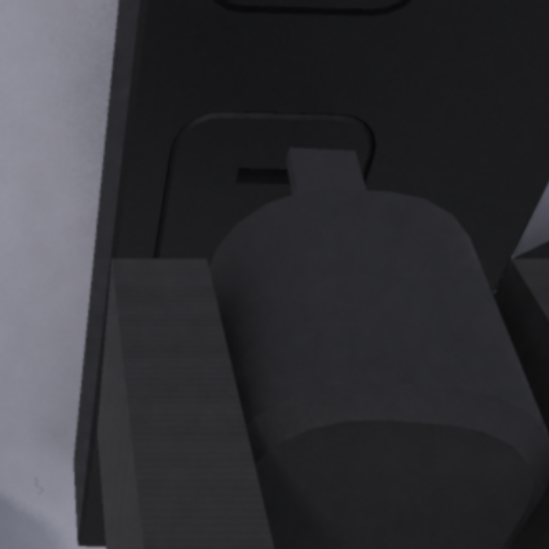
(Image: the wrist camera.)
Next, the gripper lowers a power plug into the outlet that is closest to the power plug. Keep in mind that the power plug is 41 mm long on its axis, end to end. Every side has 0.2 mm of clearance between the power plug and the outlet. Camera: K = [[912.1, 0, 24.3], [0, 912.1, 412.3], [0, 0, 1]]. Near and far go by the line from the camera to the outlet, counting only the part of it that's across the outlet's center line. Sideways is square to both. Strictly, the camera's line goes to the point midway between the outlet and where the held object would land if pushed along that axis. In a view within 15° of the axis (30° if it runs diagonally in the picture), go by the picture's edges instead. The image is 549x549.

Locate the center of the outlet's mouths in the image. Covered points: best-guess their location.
(255, 224)
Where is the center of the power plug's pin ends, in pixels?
(305, 209)
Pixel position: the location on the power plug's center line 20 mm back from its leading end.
(330, 336)
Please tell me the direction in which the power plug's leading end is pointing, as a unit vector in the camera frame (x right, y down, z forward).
[0.11, -0.71, 0.69]
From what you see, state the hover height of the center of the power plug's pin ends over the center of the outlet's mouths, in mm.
9
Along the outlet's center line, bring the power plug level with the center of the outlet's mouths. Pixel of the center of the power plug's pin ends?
(287, 161)
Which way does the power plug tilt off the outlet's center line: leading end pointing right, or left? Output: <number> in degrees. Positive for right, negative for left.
+5
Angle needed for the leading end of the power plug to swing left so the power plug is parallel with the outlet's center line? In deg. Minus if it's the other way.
+5
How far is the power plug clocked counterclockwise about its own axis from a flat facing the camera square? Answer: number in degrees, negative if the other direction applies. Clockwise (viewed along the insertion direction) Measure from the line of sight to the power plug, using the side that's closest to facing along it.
-21
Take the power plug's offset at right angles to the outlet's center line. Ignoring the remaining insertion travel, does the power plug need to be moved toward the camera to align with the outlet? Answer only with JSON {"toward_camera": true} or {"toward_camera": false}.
{"toward_camera": false}
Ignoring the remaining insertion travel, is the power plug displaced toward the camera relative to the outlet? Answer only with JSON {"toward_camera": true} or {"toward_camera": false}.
{"toward_camera": true}
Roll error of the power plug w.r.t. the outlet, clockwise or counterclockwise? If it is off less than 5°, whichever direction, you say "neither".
neither
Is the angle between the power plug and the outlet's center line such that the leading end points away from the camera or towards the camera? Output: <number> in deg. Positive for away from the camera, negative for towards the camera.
+3
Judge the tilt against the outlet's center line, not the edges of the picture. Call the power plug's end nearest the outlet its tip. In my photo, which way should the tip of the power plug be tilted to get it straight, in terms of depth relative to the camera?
Toward the camera
